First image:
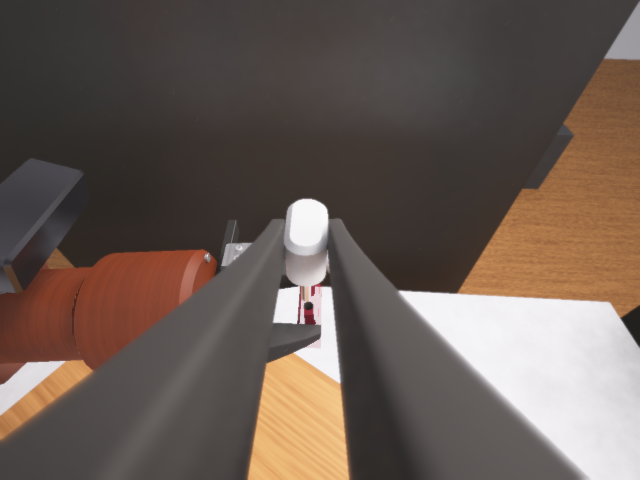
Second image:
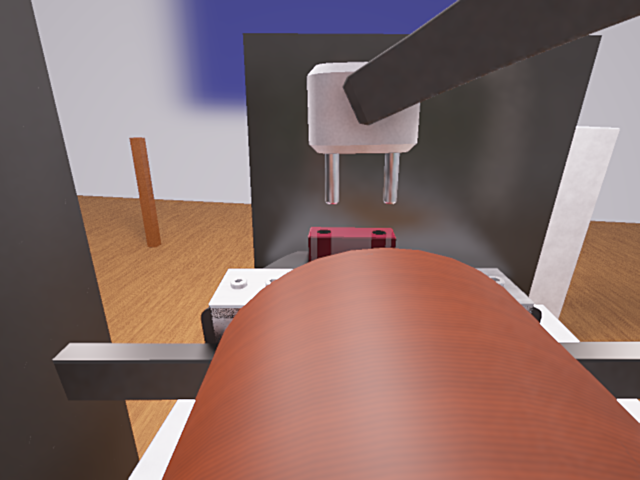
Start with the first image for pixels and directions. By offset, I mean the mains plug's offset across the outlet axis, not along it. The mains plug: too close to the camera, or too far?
Too close

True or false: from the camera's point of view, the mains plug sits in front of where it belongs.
True

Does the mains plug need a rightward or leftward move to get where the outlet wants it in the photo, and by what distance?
Rightward, 1.1 mm
